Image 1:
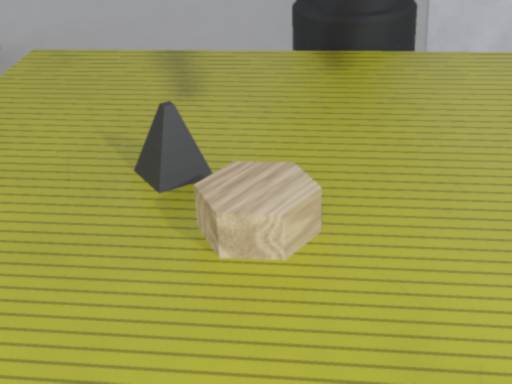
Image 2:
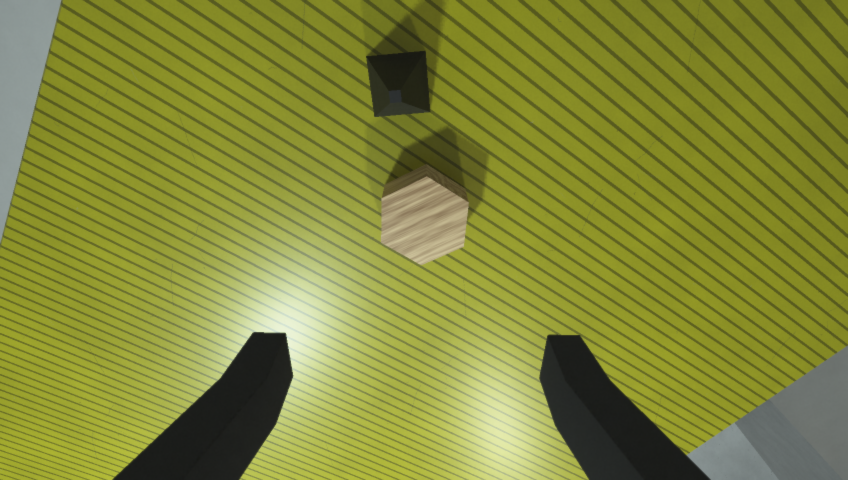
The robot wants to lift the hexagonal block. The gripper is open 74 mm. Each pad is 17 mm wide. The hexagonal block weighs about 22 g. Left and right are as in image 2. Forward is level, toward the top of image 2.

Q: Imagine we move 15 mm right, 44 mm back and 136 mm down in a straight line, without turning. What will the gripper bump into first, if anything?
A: The table
